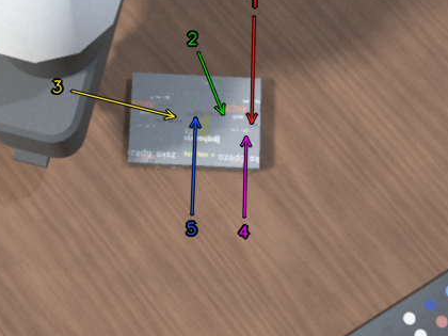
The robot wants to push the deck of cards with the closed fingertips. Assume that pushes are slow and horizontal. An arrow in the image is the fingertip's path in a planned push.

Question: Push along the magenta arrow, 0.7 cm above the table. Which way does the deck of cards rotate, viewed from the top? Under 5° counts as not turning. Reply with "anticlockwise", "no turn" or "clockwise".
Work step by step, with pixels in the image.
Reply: The push goes from (244, 217) to (246, 137).
In the image, it goes mostly up.
The center of mass is at (194, 122).
The push's line passes right of the center of mass.
Pushing up, right of the center of mass, turns it counterclockwise.
Answer: anticlockwise
